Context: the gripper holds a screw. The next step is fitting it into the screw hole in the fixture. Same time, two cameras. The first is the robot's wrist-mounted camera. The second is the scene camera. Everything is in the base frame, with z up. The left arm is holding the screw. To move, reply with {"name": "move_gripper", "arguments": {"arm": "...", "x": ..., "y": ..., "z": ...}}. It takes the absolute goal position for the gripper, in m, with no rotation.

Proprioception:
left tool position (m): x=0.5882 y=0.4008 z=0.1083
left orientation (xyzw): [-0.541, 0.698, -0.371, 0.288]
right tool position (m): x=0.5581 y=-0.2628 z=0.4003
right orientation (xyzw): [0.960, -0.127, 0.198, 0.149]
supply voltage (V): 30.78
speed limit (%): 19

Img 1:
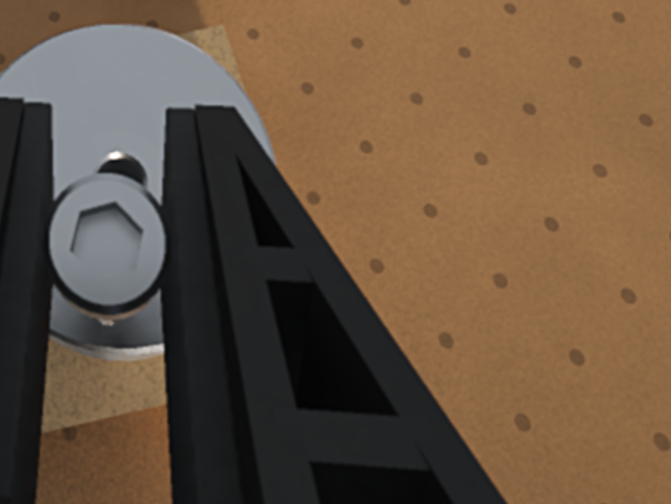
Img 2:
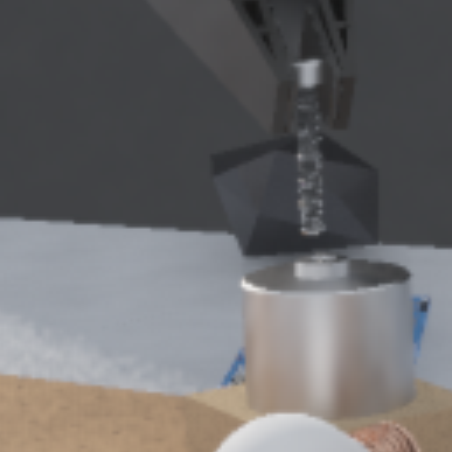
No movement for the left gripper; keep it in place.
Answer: {"name": "move_gripper", "arguments": {"arm": "left", "x": 0.5882, "y": 0.4008, "z": 0.1083}}
